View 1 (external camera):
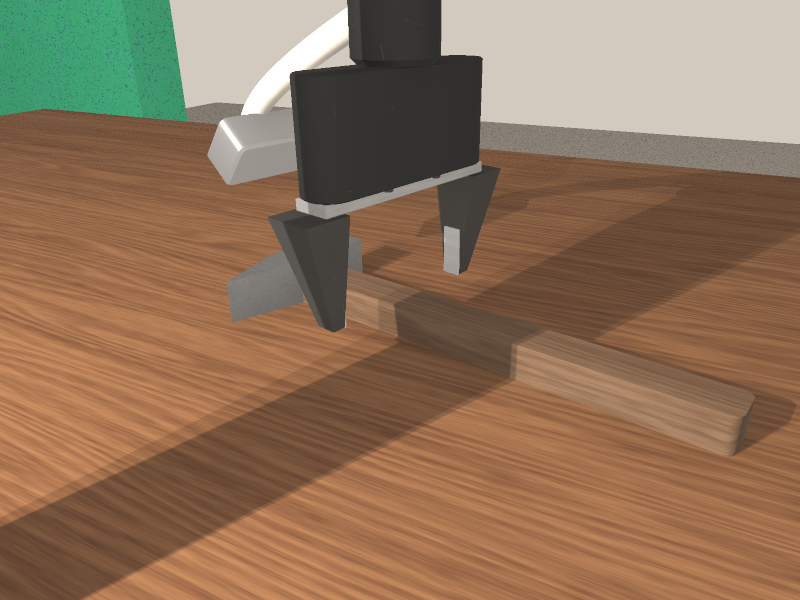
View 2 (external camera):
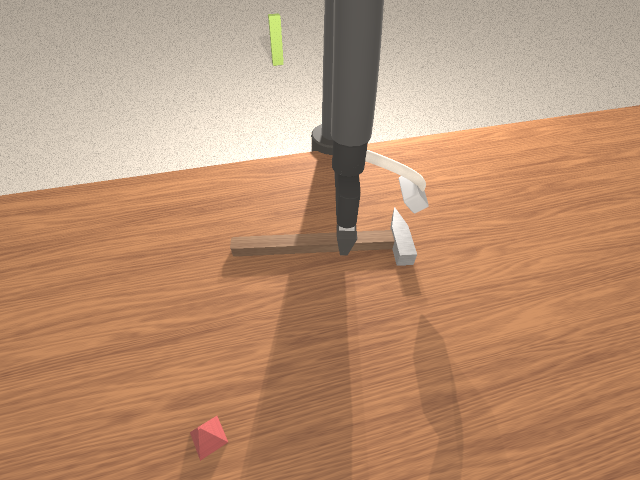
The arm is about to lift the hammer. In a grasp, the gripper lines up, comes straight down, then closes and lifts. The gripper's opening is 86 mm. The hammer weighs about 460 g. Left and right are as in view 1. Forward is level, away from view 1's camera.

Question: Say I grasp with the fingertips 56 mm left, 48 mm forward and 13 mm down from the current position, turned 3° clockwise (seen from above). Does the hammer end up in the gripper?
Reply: Yes.
